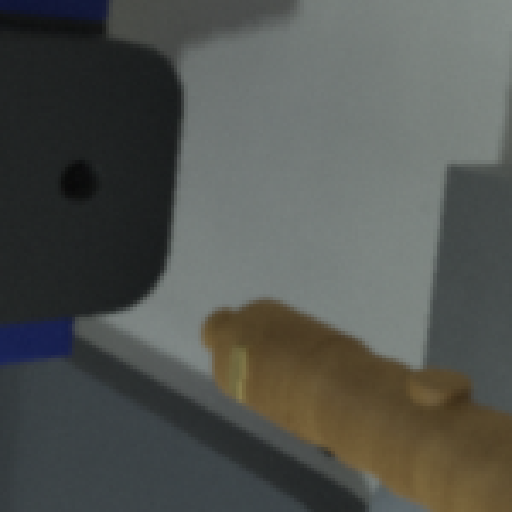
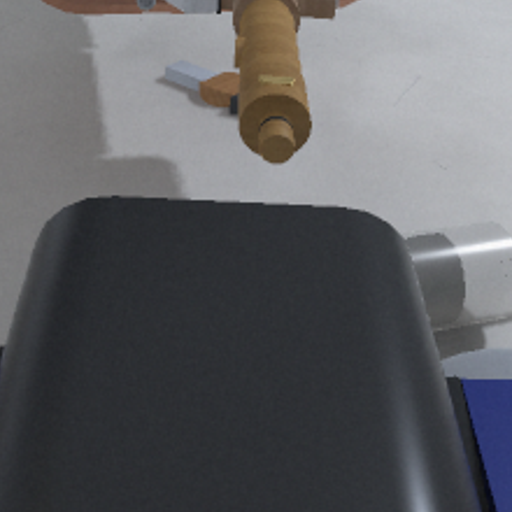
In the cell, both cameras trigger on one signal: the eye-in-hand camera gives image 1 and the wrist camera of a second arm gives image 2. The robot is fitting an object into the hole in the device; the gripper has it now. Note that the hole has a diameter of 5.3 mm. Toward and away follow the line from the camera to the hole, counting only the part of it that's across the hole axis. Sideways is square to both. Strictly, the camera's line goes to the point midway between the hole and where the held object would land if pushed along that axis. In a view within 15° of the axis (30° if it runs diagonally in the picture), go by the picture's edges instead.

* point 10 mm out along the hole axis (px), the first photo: [120, 198]
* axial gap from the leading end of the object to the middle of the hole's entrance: 37.5 mm
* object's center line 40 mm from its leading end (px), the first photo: [492, 476]
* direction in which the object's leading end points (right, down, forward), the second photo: [0.09, 0.53, -0.84]
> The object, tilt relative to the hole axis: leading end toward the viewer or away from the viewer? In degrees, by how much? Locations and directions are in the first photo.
0°
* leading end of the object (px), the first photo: [220, 329]
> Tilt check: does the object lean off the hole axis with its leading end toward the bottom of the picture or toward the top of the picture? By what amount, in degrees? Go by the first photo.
0°
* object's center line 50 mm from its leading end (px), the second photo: [266, 18]
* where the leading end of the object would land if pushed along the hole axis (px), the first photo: [57, 241]
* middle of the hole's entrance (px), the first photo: [81, 181]
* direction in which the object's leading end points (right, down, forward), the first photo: [-0.72, -0.22, 0.65]
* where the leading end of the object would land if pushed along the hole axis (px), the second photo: [293, 332]
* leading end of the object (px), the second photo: [277, 149]
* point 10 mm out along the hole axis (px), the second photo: [217, 287]
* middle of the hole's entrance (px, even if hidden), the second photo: [217, 347]
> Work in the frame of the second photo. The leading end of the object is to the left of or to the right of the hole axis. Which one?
right
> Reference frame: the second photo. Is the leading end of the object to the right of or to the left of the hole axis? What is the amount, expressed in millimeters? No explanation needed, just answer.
right, 7.9 mm
